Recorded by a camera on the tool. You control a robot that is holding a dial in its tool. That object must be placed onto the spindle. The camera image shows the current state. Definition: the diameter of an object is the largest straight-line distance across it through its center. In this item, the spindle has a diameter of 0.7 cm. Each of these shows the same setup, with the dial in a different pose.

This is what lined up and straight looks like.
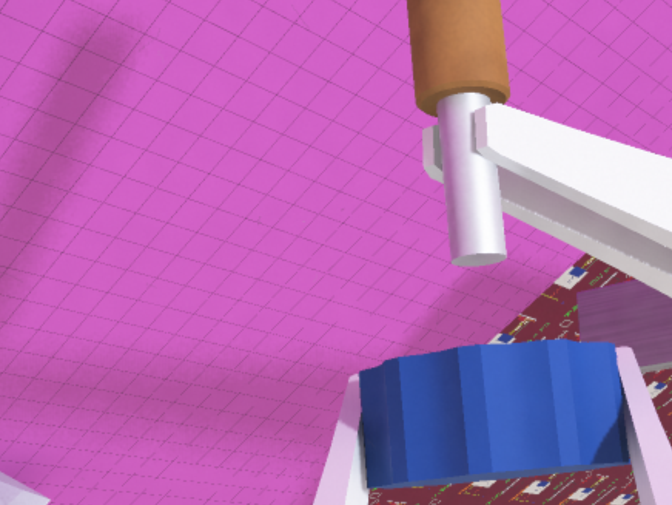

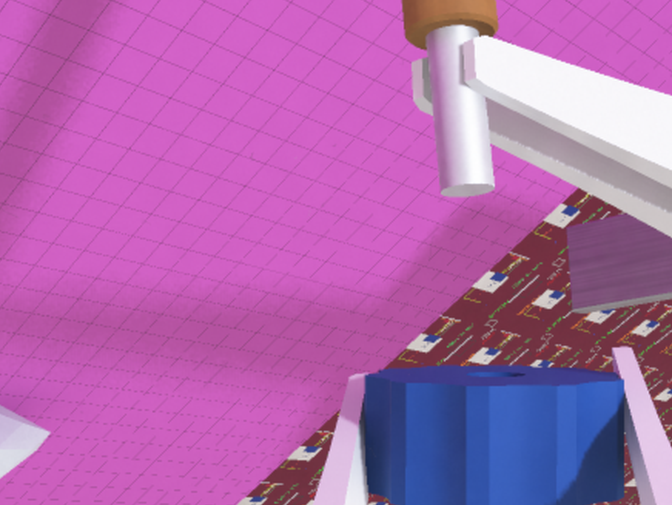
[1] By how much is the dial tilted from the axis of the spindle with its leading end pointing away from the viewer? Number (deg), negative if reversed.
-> -8.4
